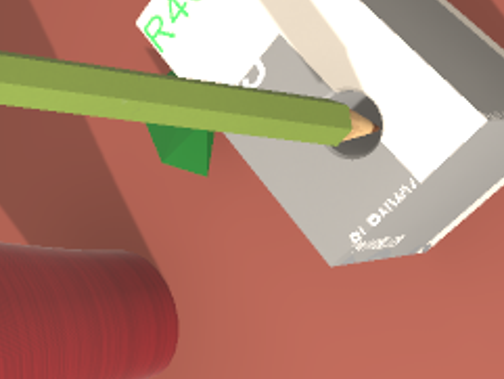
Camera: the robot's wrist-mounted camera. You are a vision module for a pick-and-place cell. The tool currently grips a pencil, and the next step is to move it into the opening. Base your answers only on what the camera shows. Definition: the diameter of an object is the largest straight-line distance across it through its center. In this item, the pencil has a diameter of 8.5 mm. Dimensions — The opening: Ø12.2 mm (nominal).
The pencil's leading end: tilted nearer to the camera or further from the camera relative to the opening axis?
nearer
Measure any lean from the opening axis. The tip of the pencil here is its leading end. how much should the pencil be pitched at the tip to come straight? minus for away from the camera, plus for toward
-8°
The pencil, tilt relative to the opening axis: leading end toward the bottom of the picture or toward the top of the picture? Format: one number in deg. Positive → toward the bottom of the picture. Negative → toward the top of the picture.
7
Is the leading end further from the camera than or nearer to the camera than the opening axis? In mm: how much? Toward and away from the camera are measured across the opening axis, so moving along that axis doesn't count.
nearer, 6 mm
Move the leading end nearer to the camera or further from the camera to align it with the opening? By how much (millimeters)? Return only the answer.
further, 6 mm
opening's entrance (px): (348, 123)
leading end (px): (377, 128)
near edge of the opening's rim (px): (380, 121)
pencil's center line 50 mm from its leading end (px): (146, 97)
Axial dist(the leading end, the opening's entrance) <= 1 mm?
yes
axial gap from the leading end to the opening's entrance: 0 mm
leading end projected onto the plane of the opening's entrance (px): (378, 128)
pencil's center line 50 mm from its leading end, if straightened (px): (180, 136)
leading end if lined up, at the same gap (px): (347, 123)
